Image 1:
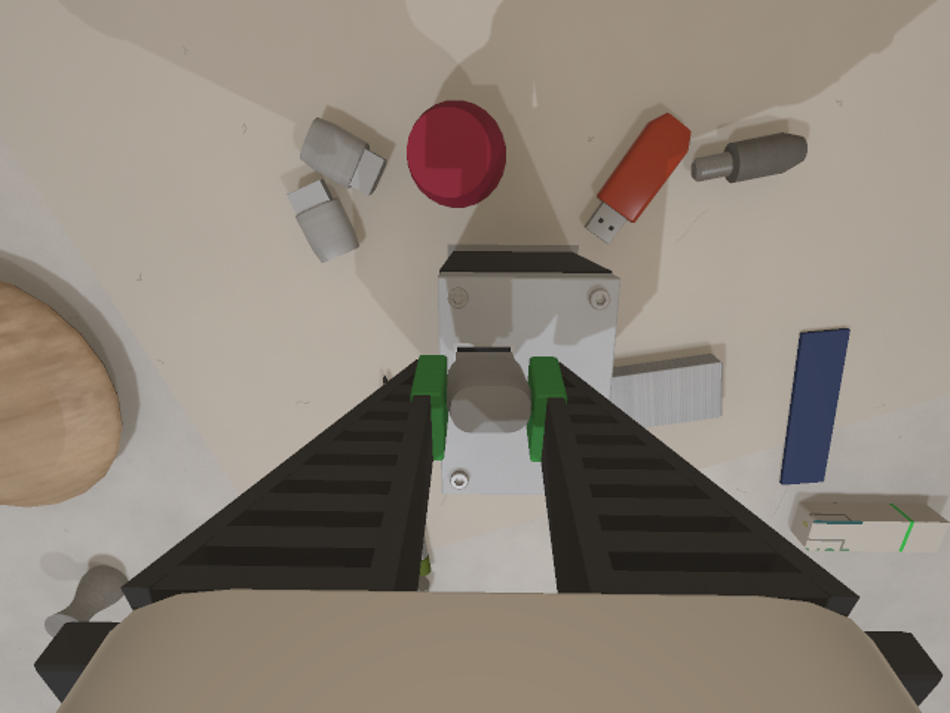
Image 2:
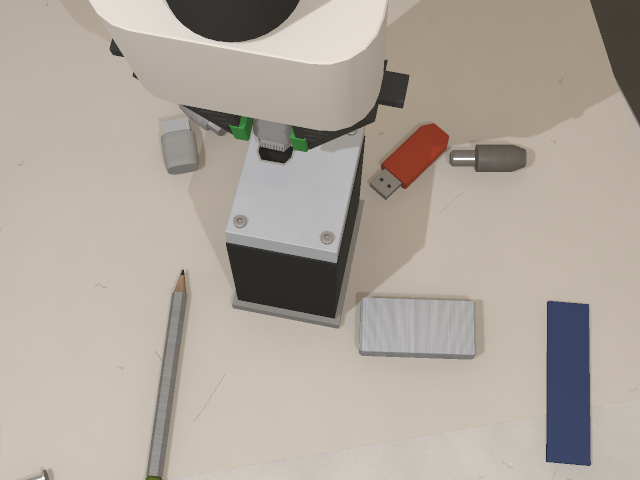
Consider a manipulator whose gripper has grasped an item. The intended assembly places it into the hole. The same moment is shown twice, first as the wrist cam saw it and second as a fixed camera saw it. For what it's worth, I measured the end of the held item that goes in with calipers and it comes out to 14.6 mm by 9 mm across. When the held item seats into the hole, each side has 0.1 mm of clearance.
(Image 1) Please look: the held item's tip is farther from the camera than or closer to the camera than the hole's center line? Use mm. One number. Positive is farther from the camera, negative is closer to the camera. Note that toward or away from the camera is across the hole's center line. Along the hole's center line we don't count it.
-1.1
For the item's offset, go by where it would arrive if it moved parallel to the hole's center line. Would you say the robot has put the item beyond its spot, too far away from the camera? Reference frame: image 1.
No
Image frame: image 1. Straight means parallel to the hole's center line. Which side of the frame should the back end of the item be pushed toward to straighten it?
Left
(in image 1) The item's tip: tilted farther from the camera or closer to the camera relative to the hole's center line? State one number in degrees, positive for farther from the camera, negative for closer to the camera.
0
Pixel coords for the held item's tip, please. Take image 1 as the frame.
(483, 368)
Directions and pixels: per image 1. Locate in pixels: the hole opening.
(483, 362)
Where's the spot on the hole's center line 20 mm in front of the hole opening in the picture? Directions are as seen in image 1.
(483, 387)
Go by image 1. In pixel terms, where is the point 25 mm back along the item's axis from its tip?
(489, 403)
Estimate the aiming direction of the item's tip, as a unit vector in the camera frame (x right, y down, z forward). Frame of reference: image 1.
[-0.05, -0.29, 0.95]
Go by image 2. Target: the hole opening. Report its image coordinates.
(275, 152)
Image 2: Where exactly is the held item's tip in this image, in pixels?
(274, 140)
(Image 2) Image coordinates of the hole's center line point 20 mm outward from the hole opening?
(273, 128)
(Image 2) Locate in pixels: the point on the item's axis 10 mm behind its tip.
(275, 128)
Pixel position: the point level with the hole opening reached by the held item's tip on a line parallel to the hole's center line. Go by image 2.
(275, 150)
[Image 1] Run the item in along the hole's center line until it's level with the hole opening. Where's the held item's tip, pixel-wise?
(483, 359)
